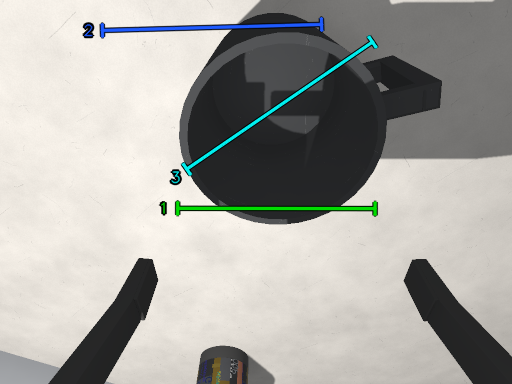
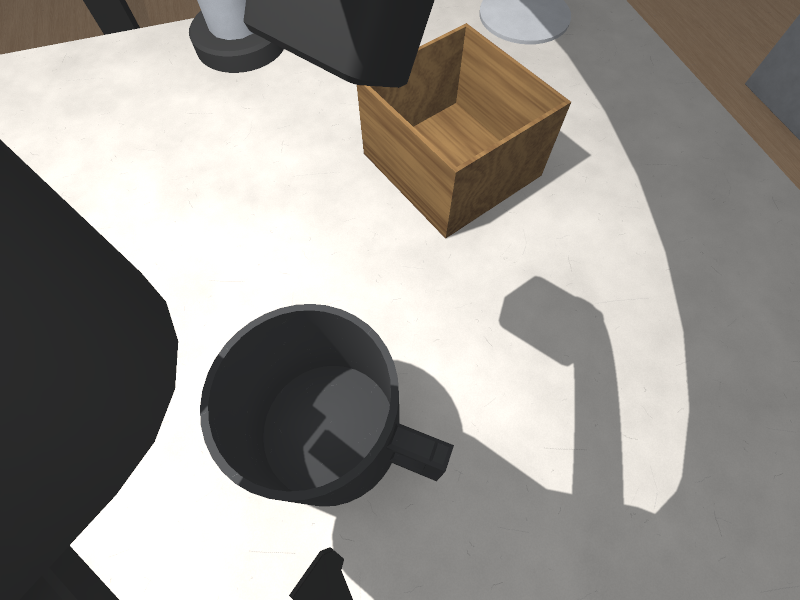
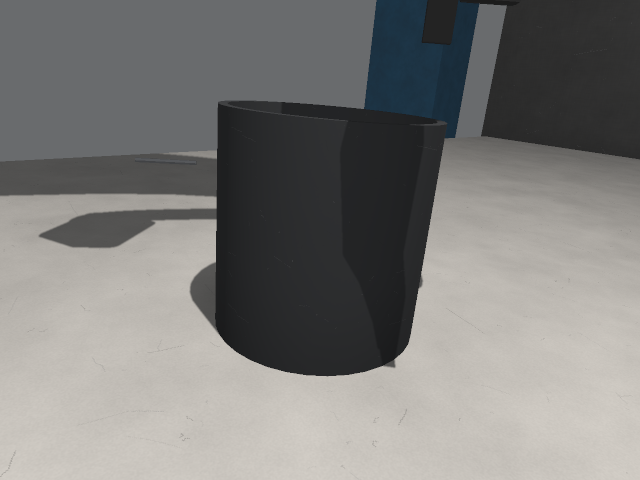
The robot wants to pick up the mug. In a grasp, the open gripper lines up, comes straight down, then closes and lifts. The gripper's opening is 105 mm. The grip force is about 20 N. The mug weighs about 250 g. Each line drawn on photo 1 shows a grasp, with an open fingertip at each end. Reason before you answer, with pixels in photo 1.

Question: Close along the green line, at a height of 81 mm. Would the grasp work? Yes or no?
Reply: Open fingertips: (177, 208) and (375, 208)
Way in: clear.
The fingers overlap it by 10 mm from their tips.
They meet a corner or a slope.
That's too steep for friction to hold.
Answer: No
